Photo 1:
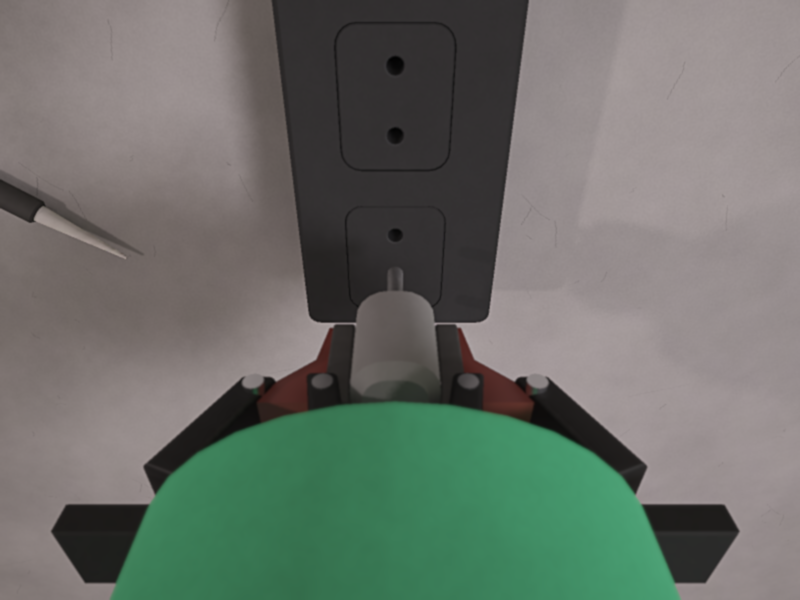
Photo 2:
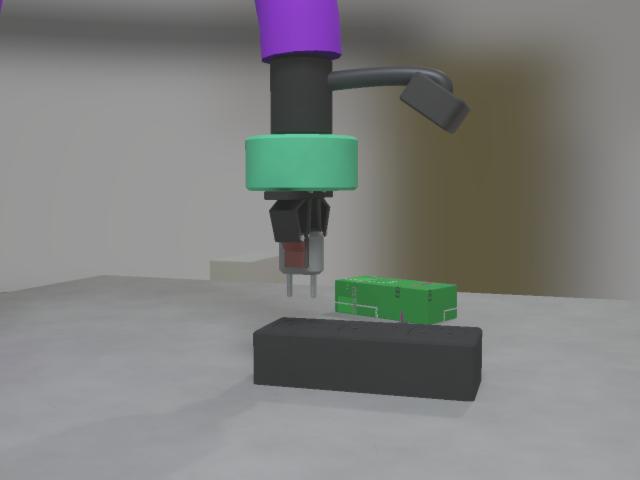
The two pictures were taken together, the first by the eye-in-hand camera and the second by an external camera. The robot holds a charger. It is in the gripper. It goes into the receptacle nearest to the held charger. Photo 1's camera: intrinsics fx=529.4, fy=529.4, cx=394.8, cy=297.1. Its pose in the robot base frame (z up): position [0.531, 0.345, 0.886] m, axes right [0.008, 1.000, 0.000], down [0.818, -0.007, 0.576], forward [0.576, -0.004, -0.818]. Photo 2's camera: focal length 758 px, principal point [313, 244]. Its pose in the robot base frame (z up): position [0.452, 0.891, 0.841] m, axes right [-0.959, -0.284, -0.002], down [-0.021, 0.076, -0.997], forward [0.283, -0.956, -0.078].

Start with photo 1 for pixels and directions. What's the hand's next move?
It's lined up and straight, so slide it straight in.
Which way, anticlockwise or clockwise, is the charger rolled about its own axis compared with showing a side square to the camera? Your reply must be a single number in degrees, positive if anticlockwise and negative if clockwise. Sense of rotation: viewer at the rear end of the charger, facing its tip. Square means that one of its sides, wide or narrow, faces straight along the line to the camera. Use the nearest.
0.0
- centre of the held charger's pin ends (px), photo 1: [395, 298]
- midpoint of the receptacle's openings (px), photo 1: [395, 260]
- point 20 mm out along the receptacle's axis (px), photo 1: [395, 294]
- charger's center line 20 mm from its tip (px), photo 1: [395, 341]
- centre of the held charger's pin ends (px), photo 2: [301, 296]
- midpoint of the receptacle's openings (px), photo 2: [301, 325]
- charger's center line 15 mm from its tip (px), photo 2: [301, 277]
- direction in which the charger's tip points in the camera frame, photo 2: [0.00, 1.00, 0.08]
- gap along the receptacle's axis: 22.1 mm
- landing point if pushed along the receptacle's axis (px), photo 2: [301, 325]
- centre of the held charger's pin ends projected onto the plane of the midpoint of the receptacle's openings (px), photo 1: [395, 260]
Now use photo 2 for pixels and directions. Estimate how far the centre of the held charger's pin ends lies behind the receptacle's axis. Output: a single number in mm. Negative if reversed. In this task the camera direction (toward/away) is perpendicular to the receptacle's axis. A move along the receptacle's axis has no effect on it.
0.0
